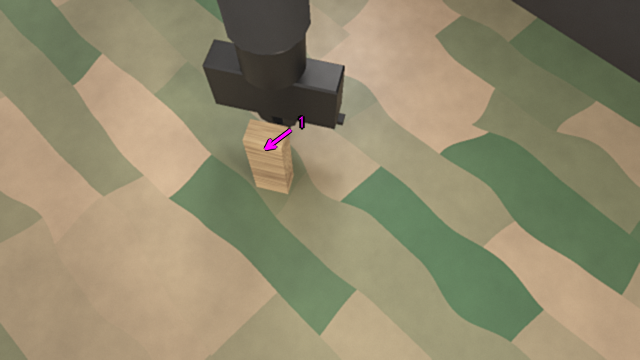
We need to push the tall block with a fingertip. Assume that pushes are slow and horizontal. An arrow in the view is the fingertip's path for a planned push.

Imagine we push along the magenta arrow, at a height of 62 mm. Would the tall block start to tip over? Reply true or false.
true
